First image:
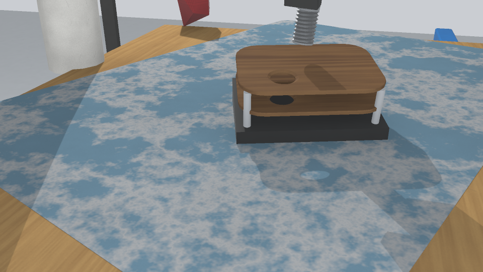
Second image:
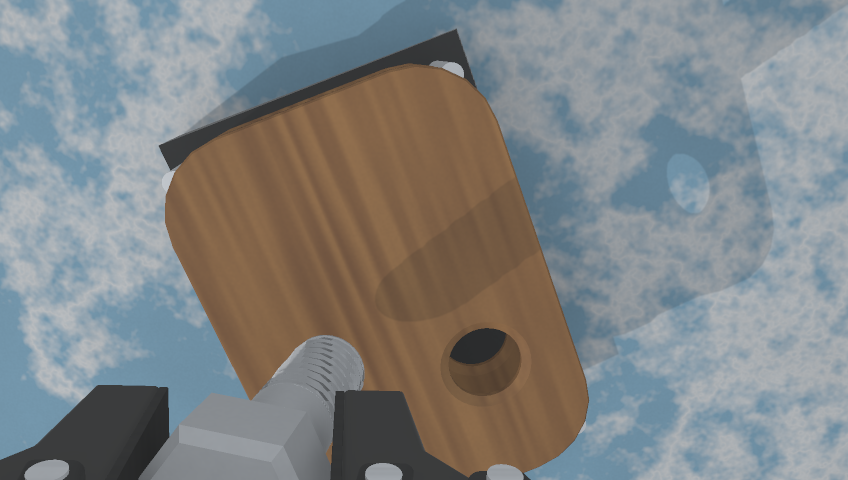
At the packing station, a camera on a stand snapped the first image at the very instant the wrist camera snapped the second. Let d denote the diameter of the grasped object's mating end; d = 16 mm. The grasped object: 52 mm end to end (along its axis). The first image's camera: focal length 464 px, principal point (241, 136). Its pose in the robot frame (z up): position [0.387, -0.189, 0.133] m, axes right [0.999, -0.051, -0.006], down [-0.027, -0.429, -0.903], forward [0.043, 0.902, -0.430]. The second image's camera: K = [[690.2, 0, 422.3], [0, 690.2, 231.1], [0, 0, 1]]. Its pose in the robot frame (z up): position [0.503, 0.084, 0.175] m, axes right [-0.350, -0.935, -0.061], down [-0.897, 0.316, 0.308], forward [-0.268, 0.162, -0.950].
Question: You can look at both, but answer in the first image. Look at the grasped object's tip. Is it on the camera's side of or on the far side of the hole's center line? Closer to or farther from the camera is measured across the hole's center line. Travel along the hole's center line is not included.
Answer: Far side

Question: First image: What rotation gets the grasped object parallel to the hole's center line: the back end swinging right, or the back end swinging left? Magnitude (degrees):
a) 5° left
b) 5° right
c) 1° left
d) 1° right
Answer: a

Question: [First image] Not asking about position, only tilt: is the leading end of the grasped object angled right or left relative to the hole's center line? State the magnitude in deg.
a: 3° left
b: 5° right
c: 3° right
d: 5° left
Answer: d

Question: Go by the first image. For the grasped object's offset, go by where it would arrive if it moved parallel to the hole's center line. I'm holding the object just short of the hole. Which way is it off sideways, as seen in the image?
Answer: Right.

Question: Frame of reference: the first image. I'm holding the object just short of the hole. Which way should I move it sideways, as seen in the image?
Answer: Left.

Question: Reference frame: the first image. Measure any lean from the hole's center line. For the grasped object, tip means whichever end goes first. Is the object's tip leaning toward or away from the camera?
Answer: It's leaning toward the camera.

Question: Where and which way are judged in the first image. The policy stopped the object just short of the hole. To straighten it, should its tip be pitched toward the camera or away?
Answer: Its tip should be pitched away from the camera.
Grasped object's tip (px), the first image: (302, 43)
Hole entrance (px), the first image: (283, 76)
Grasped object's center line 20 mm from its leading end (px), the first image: (307, 14)
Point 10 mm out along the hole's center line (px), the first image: (283, 63)
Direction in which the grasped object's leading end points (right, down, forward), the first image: [-0.12, 0.92, 0.38]
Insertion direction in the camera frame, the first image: [0.00, 0.82, 0.57]
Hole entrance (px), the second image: (486, 364)
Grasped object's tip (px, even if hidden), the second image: (328, 369)
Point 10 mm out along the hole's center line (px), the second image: (494, 385)
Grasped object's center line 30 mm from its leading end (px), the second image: (277, 442)
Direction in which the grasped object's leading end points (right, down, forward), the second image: [0.15, -0.20, 0.97]
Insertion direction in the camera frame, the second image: [-0.09, -0.25, 0.96]
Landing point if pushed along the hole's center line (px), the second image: (330, 349)
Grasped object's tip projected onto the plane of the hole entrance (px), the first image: (301, 56)

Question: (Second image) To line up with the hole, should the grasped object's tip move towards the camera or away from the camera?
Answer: Away
